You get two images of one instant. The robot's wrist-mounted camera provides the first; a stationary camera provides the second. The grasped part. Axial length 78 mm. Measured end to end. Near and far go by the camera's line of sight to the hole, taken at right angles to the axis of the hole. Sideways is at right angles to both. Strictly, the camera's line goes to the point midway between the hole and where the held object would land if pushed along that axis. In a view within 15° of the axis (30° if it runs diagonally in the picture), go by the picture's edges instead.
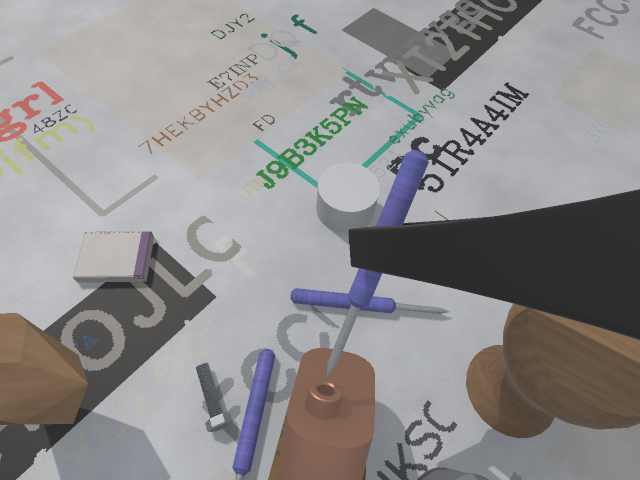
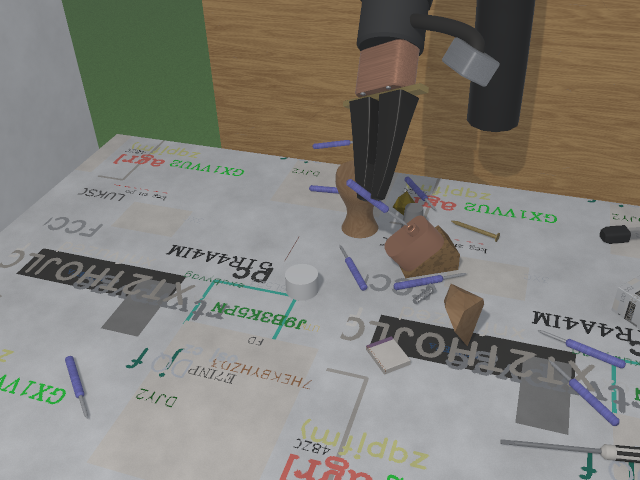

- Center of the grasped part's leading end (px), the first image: (327,376)
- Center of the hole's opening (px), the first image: (326,388)
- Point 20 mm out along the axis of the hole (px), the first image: (336,338)
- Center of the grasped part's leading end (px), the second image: (407,225)
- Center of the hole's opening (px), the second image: (410,227)
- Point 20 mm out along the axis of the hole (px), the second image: (398,216)
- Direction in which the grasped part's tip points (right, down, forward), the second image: [0.77, 0.53, 0.35]
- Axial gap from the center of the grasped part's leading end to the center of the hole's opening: 4.7 mm
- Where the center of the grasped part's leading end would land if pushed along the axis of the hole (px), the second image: (409,228)
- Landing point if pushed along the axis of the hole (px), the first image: (324,387)
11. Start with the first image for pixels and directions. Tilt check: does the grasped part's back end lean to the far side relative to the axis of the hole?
Yes
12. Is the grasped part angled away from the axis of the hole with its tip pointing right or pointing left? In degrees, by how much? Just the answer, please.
Left, 10°
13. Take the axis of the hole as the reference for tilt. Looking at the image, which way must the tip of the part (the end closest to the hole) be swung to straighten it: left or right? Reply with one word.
right
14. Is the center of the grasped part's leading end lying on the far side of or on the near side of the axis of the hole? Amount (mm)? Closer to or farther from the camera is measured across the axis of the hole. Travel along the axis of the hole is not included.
Far side, 0.5 mm
